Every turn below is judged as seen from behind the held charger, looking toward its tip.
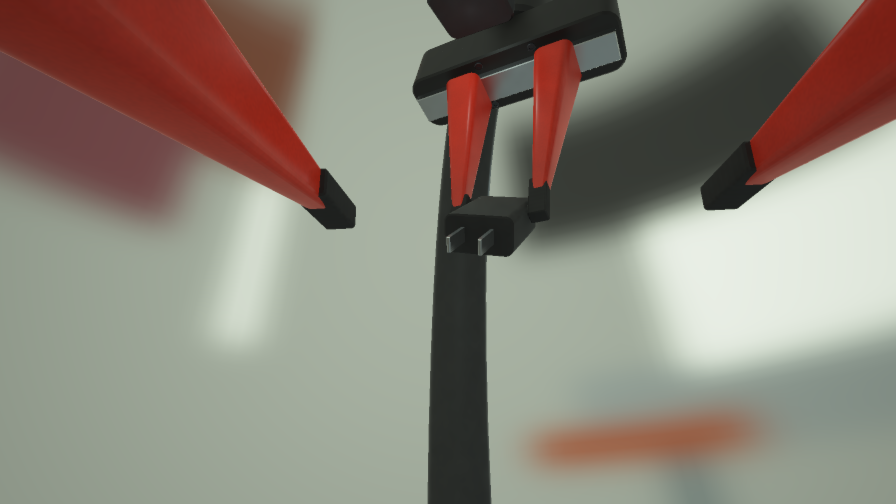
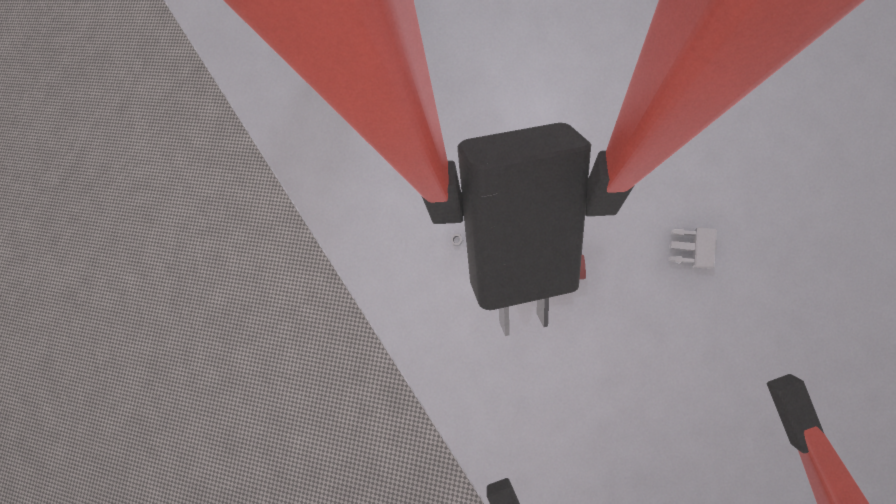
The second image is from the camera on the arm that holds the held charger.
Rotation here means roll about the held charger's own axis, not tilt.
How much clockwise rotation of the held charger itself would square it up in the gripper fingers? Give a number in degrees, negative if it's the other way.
15
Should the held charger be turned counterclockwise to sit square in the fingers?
no
